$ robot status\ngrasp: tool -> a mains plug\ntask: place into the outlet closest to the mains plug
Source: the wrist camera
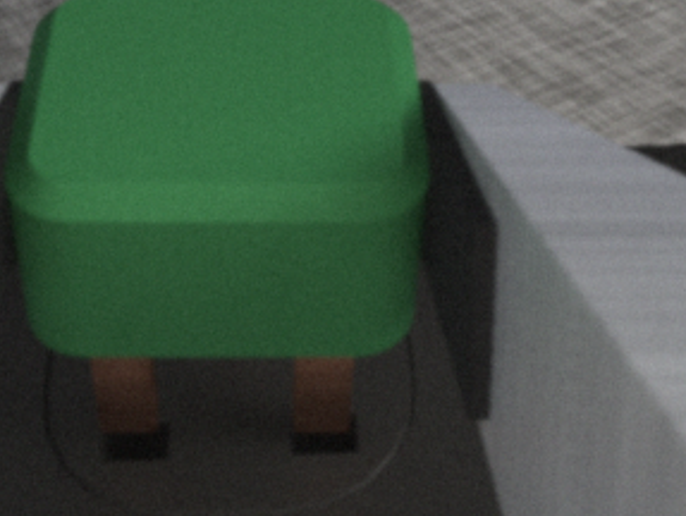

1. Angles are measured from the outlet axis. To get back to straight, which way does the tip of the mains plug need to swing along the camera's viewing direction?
Away from the camera
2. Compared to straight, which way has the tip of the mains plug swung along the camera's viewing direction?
Toward the camera
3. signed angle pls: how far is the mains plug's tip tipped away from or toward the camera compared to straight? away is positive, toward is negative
-1.7°
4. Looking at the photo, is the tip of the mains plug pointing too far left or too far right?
It's pointing too far left.
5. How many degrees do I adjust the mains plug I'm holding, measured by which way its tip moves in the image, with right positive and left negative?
2.1°
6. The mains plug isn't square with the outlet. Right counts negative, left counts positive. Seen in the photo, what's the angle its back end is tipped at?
-2.1°
